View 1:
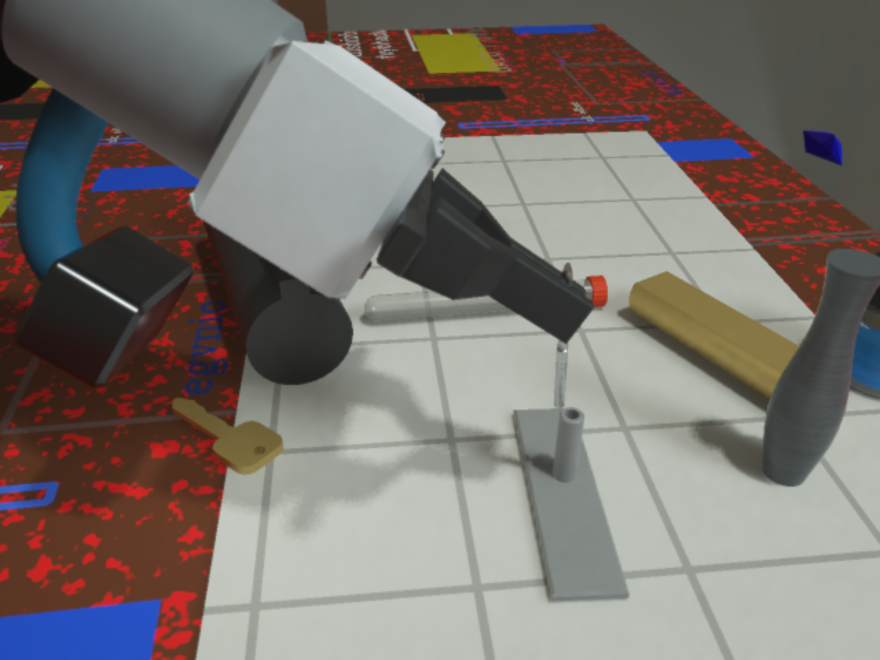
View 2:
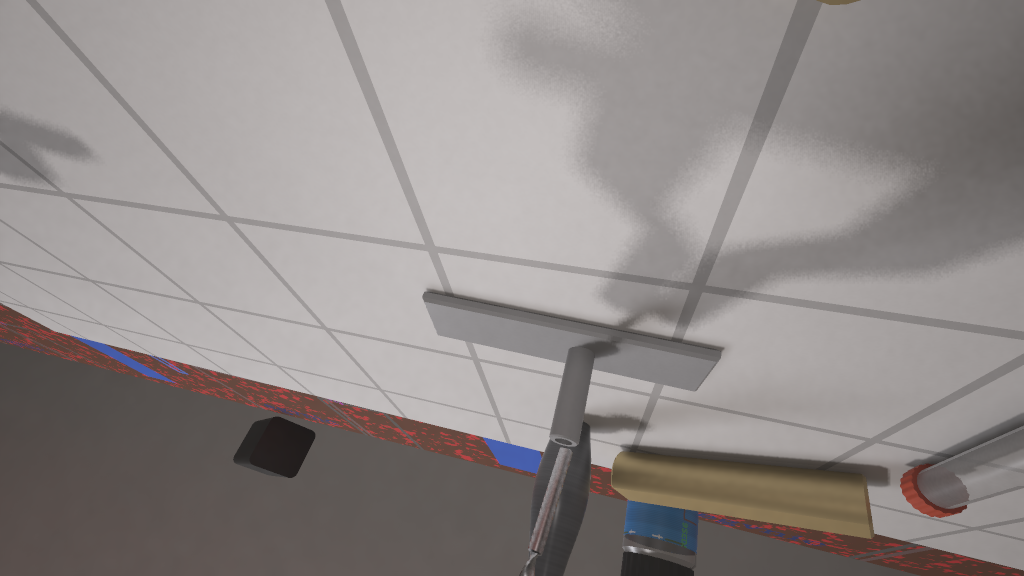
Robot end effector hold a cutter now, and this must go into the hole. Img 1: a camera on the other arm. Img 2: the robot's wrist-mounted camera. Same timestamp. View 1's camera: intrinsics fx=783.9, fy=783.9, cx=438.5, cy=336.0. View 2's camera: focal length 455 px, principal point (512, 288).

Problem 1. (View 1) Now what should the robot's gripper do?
Swing the cutter's back end 2 degrees to the right and 7 degrees further from the camera, pivoting on its leading end. Shift the cutter 4 mm to the right. Then slide it straight in.
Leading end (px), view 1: (559, 405)
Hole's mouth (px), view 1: (572, 414)
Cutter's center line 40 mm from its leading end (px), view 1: (565, 295)
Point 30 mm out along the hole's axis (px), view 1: (583, 328)
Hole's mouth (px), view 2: (563, 441)
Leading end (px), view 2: (566, 449)
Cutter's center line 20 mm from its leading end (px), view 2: (538, 541)
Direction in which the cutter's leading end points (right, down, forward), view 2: [0.36, -0.74, 0.56]
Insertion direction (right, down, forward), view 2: [0.26, -0.81, 0.53]
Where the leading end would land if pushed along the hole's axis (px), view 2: (568, 438)
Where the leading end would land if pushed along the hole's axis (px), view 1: (558, 412)
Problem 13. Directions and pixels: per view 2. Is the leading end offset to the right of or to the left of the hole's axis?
Right
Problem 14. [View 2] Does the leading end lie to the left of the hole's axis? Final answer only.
No
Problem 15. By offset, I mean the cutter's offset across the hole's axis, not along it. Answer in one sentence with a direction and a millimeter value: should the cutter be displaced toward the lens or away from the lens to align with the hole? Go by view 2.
It should be displaced 4 mm away from the lens.
